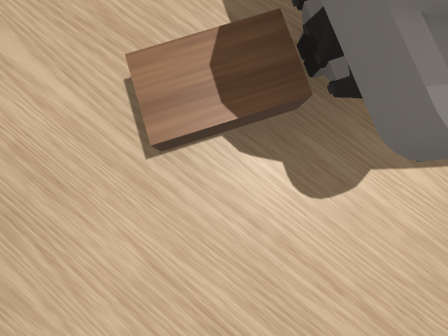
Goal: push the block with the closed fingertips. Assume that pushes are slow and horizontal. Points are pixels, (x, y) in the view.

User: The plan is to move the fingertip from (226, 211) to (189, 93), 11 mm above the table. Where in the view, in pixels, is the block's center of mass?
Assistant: (217, 83)

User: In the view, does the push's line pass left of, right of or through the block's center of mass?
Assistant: Left of it

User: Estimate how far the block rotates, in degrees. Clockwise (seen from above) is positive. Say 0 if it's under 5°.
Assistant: 34
